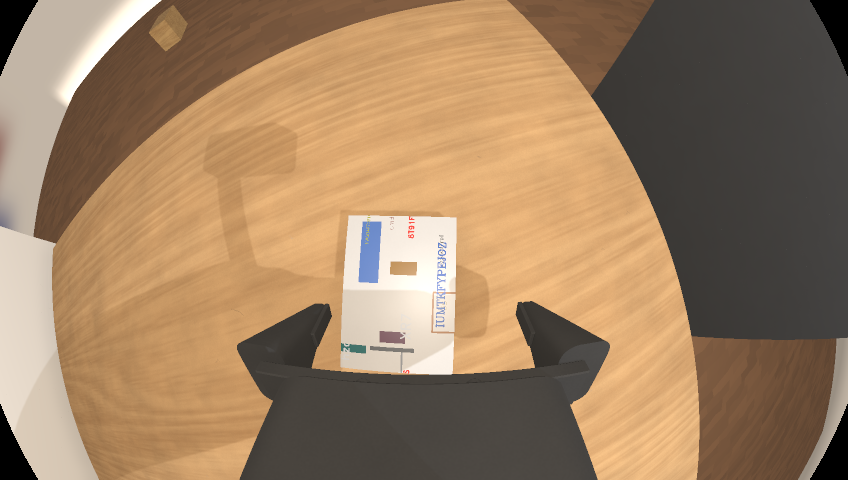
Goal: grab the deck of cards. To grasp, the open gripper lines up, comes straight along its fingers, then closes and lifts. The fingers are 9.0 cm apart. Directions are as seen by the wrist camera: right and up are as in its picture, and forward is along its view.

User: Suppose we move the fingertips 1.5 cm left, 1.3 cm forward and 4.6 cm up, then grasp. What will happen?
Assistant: The fingers miss it, and close on air.
